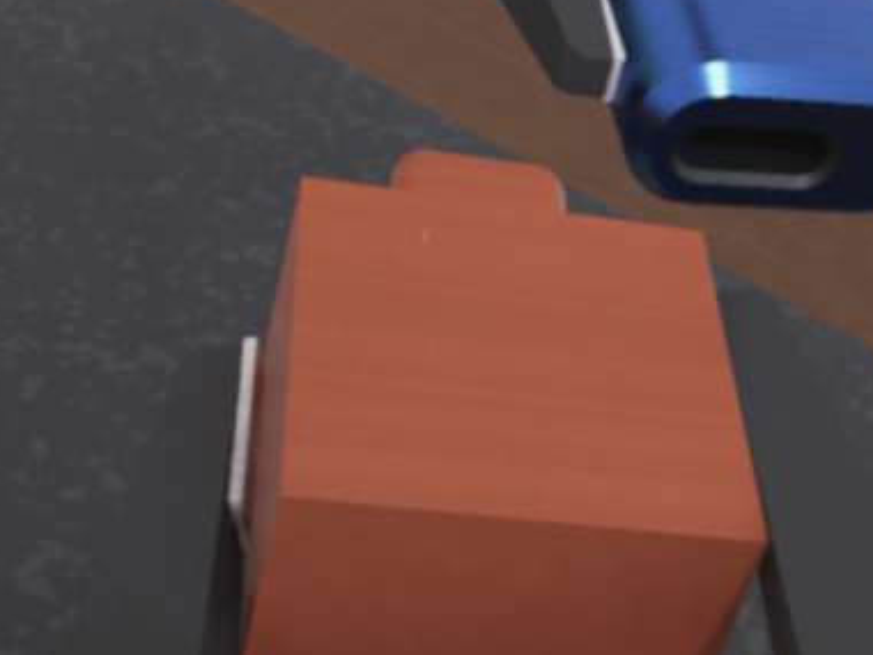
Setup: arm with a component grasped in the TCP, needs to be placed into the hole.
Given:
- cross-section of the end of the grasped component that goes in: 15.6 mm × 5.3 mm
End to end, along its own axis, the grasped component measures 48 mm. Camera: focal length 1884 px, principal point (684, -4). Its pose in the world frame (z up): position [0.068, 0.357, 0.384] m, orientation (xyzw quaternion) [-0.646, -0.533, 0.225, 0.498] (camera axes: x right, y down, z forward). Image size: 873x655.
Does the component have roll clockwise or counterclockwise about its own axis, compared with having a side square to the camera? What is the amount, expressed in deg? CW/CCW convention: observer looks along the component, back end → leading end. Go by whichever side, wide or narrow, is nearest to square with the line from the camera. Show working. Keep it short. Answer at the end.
Across its leading end, its midline runs from (397, 169) to (556, 192)
Square to the camera, that would run from (395, 186) to (558, 175)
So it's rolled about 15° clockwise
Answer: clockwise, 15°
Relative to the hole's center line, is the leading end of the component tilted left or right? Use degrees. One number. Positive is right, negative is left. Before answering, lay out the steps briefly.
Leading end at (477, 181)
30 mm back along its center line: (492, 420)
If it were straight, that would be at (523, 424)
The difference has a component of 27.6 px left
At about 13.1 px/mm, that's 27.6 / 13.1 = 2.1 mm
Its back end leans asin(2.1 / 30) = 4° that way, so its leading end points right
Answer: 4
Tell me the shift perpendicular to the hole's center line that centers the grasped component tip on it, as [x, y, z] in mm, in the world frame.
[3.0, 29.6, -1.2]
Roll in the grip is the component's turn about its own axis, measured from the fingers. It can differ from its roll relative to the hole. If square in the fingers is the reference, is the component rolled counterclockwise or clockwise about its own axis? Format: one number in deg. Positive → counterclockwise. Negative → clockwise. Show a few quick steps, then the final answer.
Across its leading end, its midline runs from (397, 169) to (556, 192)
Square in the fingers, that would run from (396, 189) to (558, 172)
So it's rolled about 17° clockwise
Answer: -17
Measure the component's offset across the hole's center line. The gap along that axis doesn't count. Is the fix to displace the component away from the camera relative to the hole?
Yes
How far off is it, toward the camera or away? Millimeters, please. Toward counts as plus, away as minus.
+14.6 mm
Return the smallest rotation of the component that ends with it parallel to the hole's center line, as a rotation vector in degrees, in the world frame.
[1, 0, 5]
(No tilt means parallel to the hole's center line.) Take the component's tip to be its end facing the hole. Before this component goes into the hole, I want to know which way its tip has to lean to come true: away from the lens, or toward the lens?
Toward the lens
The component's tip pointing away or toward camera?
away
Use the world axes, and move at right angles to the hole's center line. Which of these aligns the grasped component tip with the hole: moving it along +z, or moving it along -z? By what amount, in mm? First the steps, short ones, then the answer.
Move right ≈ 25.9 mm, along [0.14, 0.88, 0.45]
Move farther from the camera ≈ 14.6 mm, along [-0.05, 0.46, -0.89]
z: 25.9 × 0.45 + 14.6 × -0.89 = -1.3 mm
Answer: -z, 1.3 mm
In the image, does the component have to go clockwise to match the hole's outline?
No.
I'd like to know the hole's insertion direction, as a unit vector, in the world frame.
[-0.99, 0.10, 0.11]
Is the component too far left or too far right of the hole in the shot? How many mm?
Left, 25.9 mm
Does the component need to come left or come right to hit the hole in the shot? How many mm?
Right, 25.9 mm
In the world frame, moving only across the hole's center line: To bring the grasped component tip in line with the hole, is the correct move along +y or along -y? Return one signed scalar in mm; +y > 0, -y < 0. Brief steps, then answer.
Move right ≈ 25.9 mm, along [0.14, 0.88, 0.45]
Move farther from the camera ≈ 14.6 mm, along [-0.05, 0.46, -0.89]
y: 25.9 × 0.88 + 14.6 × 0.46 = 29.5 mm
Answer: 29.5
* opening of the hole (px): (756, 156)
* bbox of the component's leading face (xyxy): [395, 150, 558, 210]
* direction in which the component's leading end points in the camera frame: [-0.13, -0.53, 0.84]
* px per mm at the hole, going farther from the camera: 7.7
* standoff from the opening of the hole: 9.2 mm
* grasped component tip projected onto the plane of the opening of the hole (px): (466, 119)
